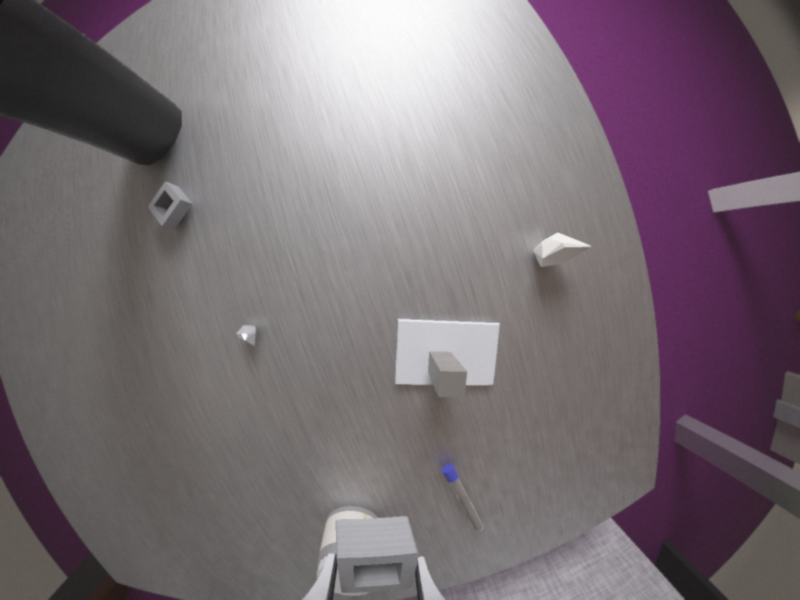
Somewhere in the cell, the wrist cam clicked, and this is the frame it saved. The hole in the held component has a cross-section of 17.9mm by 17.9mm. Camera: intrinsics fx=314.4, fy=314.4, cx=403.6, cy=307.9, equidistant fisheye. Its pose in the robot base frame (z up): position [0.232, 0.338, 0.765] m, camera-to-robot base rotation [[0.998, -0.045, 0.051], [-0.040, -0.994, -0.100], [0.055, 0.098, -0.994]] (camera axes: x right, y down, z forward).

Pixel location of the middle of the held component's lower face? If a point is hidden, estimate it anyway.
[371, 538]
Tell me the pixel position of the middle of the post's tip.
[452, 384]
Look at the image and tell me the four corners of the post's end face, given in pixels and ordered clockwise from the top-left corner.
[440, 371], [467, 371], [464, 396], [438, 396]
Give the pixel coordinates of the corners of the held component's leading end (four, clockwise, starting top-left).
[335, 518], [408, 515], [403, 554], [339, 557]
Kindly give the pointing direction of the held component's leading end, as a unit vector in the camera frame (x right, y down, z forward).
[-0.18, -0.19, 0.96]
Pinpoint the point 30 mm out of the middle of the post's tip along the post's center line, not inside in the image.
[464, 402]
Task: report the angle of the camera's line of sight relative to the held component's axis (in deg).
53
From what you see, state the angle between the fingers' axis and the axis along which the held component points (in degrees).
9
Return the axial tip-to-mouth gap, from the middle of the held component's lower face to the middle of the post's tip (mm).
88.7
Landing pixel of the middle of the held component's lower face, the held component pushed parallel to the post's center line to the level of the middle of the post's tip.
[376, 441]
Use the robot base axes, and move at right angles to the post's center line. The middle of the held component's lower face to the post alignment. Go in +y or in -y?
+y
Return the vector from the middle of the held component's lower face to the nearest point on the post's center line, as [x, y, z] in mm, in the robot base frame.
[51.1, 37.9, 0.0]
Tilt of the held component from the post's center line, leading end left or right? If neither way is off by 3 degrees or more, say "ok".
left
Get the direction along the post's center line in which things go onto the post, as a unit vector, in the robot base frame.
[0.00, 0.00, -1.00]
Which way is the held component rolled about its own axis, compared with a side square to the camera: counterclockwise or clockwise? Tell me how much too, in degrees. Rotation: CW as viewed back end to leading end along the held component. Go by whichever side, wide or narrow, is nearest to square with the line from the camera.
5 degrees clockwise
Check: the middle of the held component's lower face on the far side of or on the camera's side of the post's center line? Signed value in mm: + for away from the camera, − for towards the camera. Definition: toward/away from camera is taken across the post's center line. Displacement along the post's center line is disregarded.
29.9
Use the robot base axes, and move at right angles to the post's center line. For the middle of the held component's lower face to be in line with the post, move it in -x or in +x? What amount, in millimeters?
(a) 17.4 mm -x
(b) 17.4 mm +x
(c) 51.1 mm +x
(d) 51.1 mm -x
c
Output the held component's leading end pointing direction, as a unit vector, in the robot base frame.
[-0.13, 0.10, -0.99]
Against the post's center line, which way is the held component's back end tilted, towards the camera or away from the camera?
away
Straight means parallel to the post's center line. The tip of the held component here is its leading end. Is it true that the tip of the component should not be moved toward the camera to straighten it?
Yes
